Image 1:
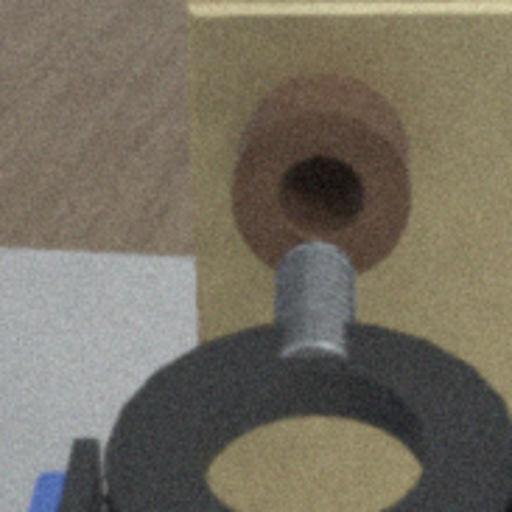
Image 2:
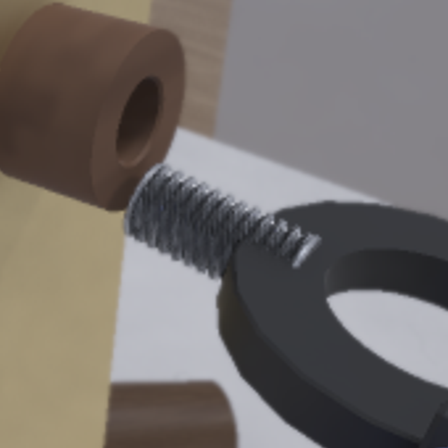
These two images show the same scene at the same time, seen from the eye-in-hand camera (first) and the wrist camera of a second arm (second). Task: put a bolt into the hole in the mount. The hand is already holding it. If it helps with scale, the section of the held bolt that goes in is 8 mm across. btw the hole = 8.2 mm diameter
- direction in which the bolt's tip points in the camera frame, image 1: [0.00, -0.35, 0.94]
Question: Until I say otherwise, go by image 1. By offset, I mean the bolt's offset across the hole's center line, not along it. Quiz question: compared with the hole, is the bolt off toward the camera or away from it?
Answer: Away from it
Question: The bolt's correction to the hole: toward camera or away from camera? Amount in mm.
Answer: Toward camera, 7.4 mm.
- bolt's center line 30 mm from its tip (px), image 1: (312, 492)
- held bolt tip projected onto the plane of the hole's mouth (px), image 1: (316, 269)
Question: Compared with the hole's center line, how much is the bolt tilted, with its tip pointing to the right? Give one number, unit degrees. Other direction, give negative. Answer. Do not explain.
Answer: -2
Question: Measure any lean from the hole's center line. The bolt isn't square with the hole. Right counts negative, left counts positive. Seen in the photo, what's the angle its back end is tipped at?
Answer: -2°
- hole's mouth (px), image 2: (140, 121)
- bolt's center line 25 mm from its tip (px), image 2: (403, 326)
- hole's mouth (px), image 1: (320, 197)
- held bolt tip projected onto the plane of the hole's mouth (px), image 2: (130, 194)
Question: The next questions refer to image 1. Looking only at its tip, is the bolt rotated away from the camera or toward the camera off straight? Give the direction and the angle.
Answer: Toward the camera, 9°
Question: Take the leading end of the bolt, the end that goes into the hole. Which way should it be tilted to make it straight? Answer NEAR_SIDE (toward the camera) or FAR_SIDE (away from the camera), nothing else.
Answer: FAR_SIDE
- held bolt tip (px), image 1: (315, 275)
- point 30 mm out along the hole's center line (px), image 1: (307, 344)
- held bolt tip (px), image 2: (142, 198)
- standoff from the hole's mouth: 1.3 mm
